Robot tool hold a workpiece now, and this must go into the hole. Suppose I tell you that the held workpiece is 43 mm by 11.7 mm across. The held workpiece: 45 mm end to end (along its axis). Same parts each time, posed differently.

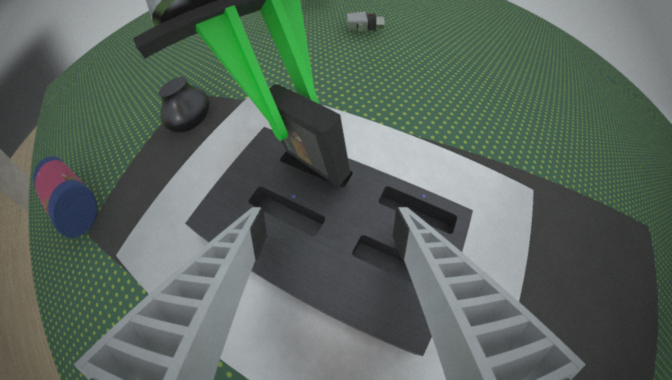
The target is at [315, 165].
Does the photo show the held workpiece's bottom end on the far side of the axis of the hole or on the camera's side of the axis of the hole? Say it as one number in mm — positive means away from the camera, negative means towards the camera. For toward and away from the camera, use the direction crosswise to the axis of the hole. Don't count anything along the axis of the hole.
2.0
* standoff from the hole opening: 2.4 mm

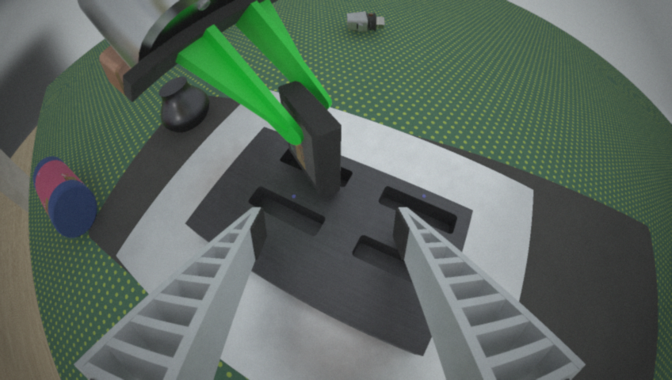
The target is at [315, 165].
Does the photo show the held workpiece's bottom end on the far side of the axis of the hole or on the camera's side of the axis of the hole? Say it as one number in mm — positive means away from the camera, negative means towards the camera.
-1.9
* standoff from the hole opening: 1.1 mm

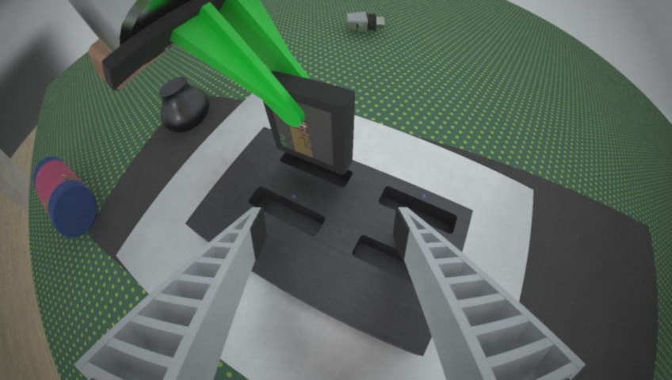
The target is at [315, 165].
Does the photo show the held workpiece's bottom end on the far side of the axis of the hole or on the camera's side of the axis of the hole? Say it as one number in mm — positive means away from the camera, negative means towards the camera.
0.0
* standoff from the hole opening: 11.3 mm

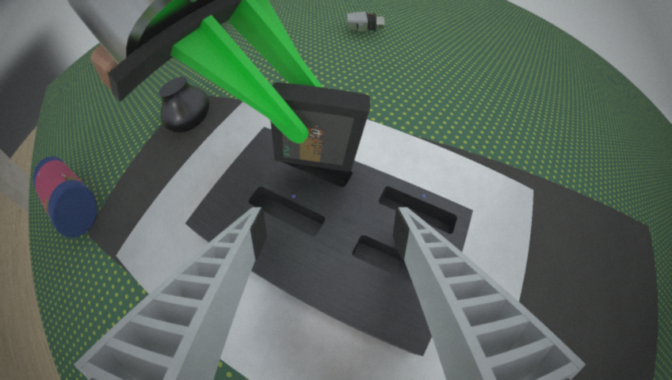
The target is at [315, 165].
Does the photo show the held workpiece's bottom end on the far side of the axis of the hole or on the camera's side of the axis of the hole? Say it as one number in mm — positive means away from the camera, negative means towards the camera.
0.0
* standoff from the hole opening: 7.4 mm

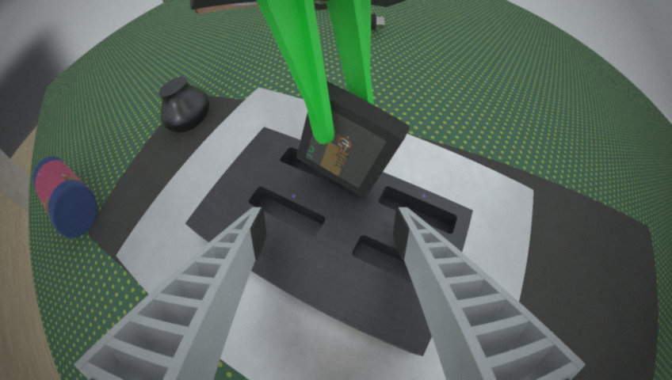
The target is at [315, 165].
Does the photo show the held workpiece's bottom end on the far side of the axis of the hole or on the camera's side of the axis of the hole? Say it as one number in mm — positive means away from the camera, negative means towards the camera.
-9.5
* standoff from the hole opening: 6.1 mm

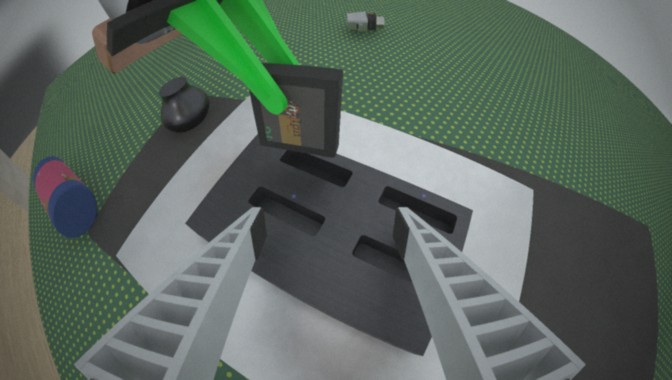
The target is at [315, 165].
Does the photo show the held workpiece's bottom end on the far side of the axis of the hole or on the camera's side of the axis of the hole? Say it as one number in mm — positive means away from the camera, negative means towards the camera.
5.7
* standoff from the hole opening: 14.2 mm

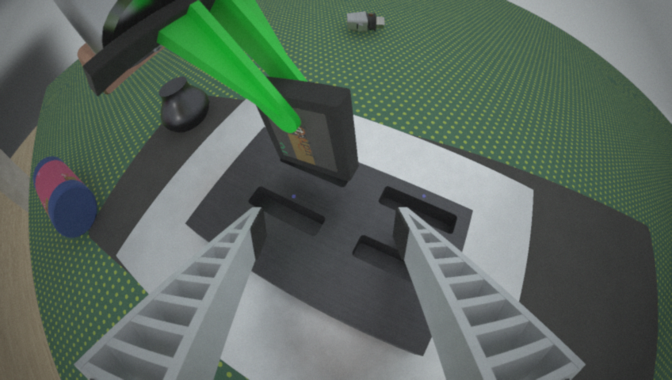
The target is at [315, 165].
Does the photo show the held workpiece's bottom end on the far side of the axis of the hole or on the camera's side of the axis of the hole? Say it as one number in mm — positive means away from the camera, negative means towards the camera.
-8.4
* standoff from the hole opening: 15.2 mm

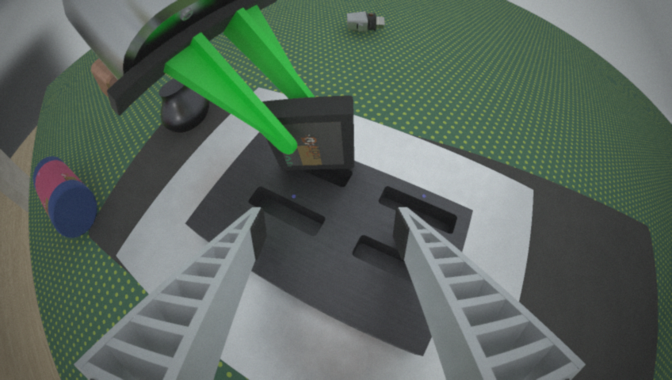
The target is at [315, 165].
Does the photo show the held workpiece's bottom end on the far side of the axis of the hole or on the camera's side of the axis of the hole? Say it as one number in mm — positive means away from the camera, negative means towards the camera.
2.3
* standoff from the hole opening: 1.5 mm
